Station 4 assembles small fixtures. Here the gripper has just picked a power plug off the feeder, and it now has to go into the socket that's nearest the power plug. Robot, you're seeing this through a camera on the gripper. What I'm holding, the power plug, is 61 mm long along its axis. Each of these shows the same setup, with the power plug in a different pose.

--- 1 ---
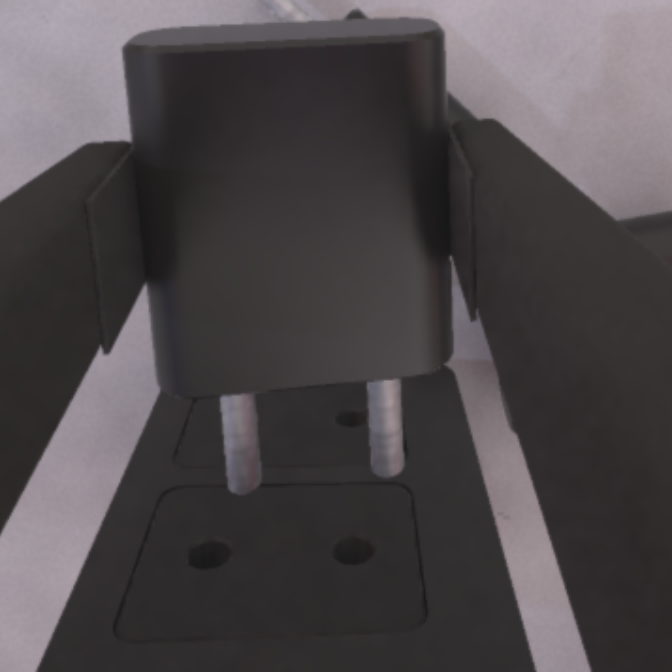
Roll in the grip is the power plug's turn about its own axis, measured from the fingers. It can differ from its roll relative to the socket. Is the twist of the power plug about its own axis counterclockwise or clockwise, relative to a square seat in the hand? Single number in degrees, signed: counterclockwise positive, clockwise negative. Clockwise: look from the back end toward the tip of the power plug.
0

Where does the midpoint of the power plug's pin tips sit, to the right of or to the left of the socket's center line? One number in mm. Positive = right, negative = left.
4.1

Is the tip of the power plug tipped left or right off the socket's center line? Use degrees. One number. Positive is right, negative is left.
6

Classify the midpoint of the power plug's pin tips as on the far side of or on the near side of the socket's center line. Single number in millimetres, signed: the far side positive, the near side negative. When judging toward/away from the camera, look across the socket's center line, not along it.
0.2
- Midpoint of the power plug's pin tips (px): (317, 477)
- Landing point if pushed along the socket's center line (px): (313, 548)
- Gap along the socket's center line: 10.2 mm

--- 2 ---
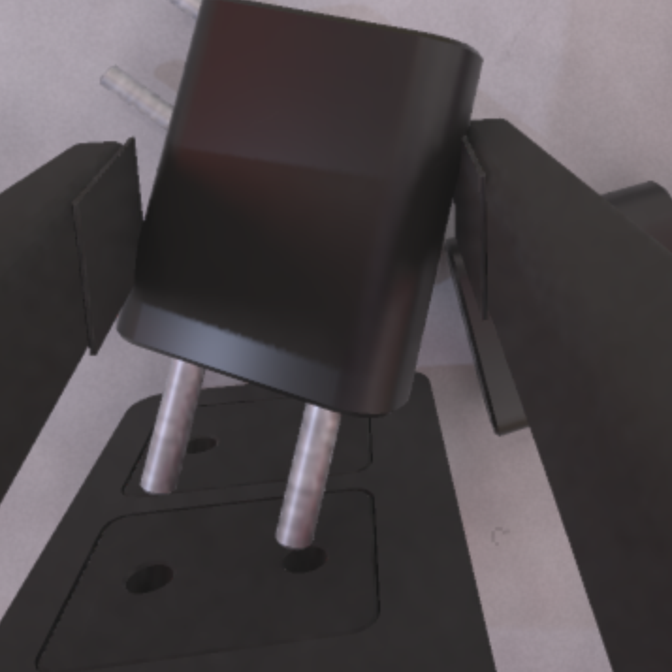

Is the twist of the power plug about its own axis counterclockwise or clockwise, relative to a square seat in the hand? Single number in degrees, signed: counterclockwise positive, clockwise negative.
-23

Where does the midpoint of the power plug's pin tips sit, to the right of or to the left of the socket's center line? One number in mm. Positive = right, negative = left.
-0.2

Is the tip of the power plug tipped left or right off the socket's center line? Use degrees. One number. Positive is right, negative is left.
-17

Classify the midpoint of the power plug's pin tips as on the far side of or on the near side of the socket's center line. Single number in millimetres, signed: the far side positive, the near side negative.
-4.5
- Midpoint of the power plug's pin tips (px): (223, 515)
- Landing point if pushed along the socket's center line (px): (227, 589)
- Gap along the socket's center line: 9.1 mm

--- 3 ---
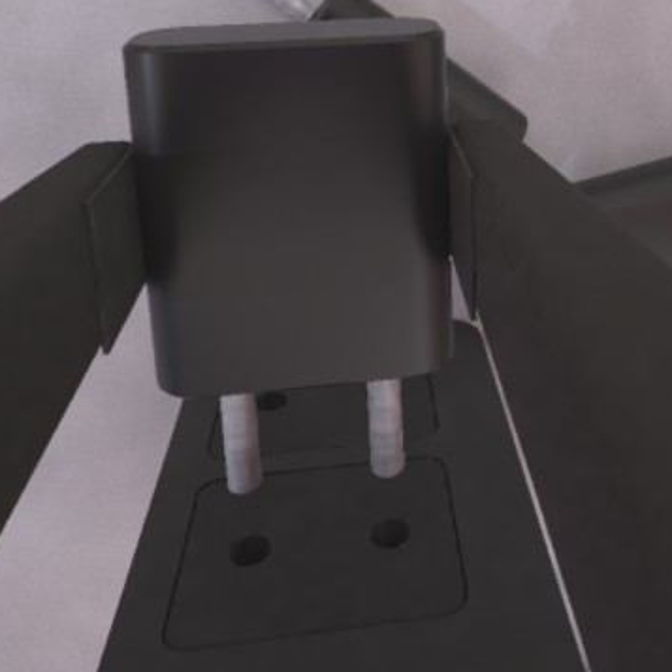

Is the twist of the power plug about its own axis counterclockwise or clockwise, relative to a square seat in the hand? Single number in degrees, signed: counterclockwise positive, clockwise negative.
0

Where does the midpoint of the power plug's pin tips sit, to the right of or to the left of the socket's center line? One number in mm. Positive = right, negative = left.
0.0

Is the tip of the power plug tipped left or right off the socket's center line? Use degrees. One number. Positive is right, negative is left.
0

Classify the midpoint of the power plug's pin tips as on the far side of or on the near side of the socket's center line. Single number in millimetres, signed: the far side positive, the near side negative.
0.0
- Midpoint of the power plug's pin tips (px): (317, 477)
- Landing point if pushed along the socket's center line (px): (321, 539)
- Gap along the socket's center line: 9.7 mm

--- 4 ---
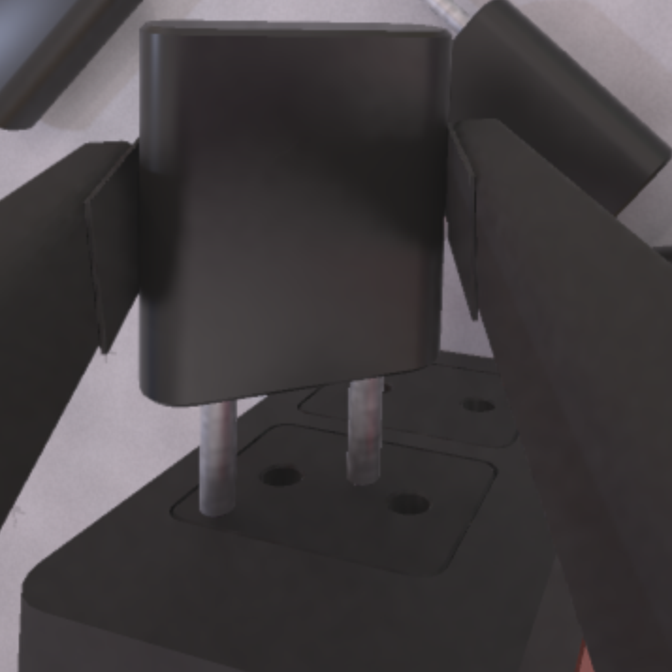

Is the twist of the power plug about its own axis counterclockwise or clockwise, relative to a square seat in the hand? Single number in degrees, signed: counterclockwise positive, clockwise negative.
15

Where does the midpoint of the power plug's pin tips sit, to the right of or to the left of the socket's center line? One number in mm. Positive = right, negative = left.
-6.7

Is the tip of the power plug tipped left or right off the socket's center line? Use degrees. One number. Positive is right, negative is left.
1

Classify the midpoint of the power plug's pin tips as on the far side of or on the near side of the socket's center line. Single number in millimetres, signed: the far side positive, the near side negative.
-4.6
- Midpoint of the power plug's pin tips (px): (292, 493)
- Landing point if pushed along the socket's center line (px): (292, 507)
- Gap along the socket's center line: 1.8 mm

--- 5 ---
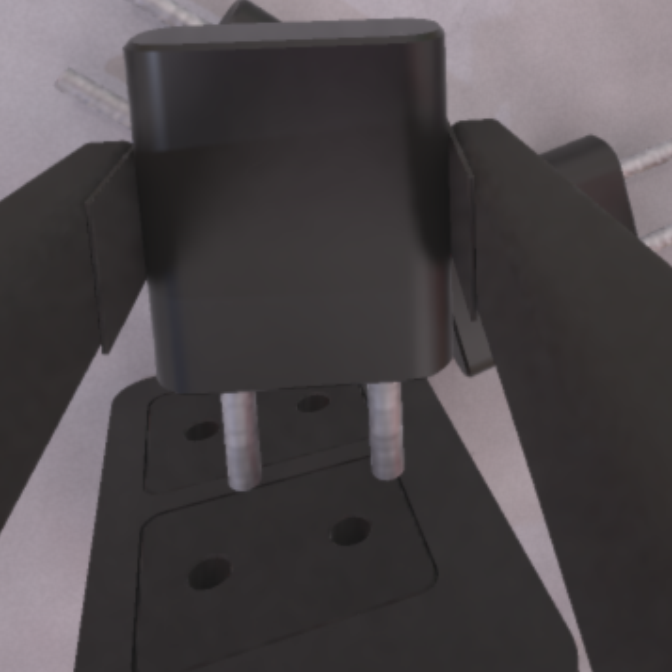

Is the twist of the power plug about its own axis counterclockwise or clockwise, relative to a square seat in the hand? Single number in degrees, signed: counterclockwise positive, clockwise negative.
-3

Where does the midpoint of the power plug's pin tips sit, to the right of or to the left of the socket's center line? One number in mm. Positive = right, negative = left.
5.8

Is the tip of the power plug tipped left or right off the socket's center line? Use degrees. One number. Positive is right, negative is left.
-2
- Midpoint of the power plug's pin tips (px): (317, 477)
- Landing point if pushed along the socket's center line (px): (324, 542)
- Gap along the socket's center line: 9.9 mm
